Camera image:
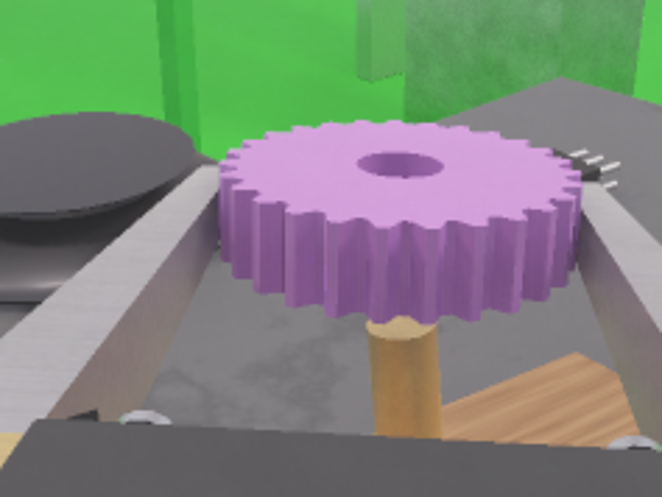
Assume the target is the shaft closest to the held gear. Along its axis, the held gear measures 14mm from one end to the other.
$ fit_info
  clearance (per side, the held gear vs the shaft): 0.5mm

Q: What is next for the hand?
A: Swing the held gear's rear end 5.9 deg left, pivoting on its leading end. Move the held gear 17 mm away from the camera. Then guide it straight on.

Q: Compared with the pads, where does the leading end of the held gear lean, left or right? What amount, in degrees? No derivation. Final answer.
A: 0.0 deg
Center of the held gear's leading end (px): [396, 245]
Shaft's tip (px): [401, 323]
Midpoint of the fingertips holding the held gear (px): [397, 191]
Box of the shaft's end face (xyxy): [366, 308, 436, 339]
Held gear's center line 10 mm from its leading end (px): [399, 187]
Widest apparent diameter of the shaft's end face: 70 px
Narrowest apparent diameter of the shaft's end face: 31 px
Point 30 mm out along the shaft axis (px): [390, 170]
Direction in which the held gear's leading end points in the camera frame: [-0.03, 0.96, 0.27]

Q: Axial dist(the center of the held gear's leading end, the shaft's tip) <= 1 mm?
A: No
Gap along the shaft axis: 22 mm
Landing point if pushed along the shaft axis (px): [405, 367]
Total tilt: 5.9 deg
